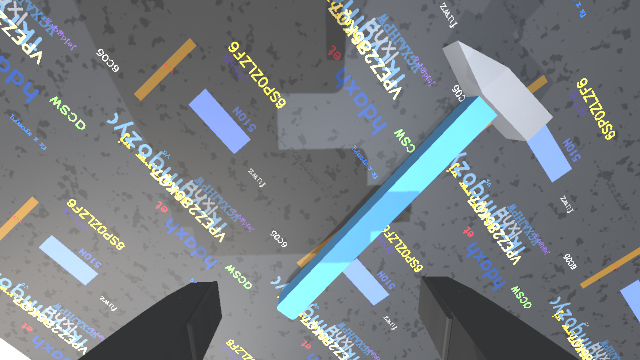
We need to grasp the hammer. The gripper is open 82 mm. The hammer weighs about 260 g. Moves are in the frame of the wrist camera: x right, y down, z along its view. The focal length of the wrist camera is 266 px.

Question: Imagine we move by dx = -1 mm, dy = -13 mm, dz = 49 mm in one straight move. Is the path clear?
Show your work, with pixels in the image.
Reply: Path of the gripper's tip: [320, 296] to [318, 239]
Height above the table: 103 mm to 53 mm
Nothing is in the way.
Answer: Yes.
